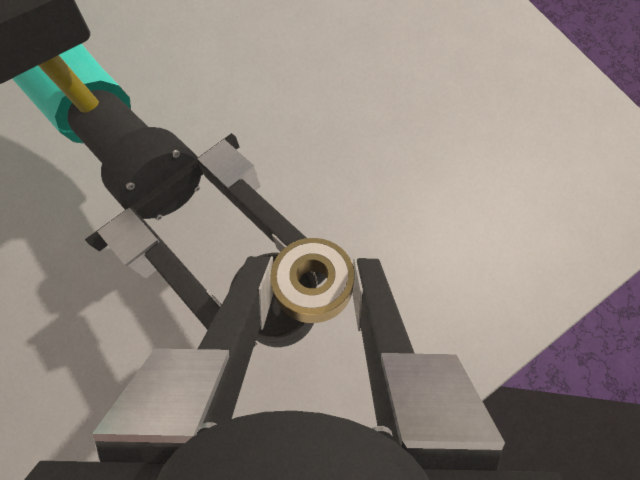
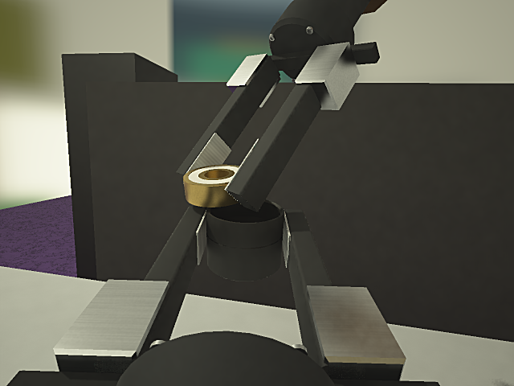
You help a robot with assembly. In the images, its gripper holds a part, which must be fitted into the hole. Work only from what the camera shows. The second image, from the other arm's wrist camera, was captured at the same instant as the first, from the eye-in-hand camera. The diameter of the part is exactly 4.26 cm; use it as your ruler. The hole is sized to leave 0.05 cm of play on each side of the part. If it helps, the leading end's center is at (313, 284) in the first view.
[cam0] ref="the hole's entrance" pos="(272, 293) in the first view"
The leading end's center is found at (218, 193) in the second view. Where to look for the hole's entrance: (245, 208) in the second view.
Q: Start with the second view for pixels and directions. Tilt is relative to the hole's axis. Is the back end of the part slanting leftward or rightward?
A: It slants leftward.

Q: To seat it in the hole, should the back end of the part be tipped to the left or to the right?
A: right

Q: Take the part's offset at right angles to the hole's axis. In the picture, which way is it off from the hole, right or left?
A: left

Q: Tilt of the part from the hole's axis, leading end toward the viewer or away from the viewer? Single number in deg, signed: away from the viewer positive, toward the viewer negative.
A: 5

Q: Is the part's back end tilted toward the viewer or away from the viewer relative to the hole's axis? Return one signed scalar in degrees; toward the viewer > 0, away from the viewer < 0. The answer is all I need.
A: 5

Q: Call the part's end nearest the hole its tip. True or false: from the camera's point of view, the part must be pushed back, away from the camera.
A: False

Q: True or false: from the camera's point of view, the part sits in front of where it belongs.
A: False
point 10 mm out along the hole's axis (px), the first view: (270, 288)
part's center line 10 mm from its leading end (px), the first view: (312, 276)
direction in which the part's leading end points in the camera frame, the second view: [0.04, 0.92, 0.38]
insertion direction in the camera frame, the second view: [-0.04, 0.96, 0.29]
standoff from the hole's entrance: 5.1 mm
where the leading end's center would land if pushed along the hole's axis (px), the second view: (218, 200)
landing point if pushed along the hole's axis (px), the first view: (313, 287)
